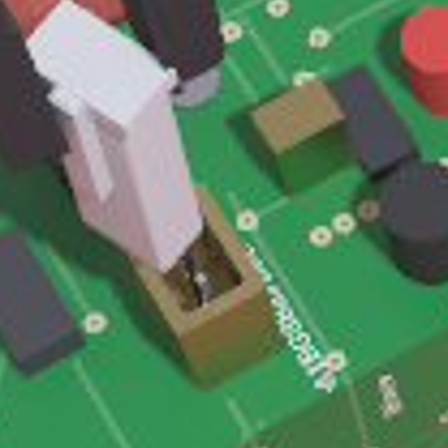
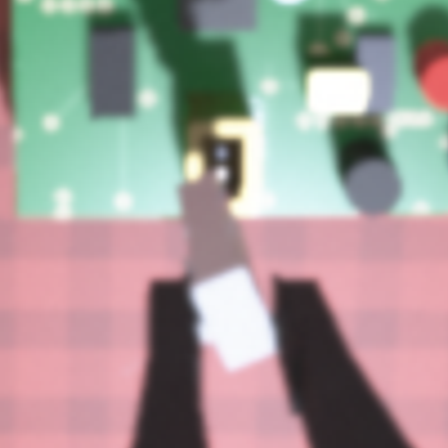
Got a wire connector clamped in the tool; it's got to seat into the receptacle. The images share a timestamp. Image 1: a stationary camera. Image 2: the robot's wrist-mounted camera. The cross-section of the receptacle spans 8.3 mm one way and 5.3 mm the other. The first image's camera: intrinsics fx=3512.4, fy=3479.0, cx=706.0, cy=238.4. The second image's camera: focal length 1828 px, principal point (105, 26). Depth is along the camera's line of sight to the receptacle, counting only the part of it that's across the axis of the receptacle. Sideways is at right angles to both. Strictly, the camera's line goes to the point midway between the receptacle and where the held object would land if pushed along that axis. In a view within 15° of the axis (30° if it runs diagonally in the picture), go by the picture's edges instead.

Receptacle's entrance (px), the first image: (189, 257)
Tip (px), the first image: (143, 223)
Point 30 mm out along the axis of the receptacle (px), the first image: (123, 82)
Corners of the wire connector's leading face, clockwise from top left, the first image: (121, 171), (206, 226), (165, 276), (80, 220)
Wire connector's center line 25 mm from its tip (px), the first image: (99, 76)
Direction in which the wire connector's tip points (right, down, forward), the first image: [-0.03, 0.40, 0.92]
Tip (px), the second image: (208, 205)
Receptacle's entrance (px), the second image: (222, 168)
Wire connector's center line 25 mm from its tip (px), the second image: (233, 308)
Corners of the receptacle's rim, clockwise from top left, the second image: (200, 134), (246, 134), (245, 201), (199, 201)
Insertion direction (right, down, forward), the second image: [-0.02, -0.27, 0.96]
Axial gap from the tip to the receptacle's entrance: 10.4 mm
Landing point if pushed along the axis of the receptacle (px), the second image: (201, 173)
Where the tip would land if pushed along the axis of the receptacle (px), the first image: (165, 279)
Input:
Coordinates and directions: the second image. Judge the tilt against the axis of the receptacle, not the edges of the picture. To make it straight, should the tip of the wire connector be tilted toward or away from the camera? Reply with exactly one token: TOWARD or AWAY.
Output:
AWAY
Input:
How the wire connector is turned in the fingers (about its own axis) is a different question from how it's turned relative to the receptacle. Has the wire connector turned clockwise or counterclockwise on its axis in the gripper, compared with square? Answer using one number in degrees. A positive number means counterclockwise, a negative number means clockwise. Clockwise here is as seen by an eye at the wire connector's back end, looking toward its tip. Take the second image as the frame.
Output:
24
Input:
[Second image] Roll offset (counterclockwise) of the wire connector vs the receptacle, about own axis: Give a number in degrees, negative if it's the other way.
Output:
24
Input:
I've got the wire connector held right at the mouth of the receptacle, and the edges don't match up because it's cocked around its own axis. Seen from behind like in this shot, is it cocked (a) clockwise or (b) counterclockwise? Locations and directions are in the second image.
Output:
b
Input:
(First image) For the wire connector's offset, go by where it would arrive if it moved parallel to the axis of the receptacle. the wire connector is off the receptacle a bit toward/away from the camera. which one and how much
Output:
toward, 1.0 mm
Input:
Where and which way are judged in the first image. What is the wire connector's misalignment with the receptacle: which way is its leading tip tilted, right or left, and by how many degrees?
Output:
Left, 2 degrees
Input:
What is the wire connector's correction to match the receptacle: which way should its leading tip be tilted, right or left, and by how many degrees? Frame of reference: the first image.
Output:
Right, 2 degrees
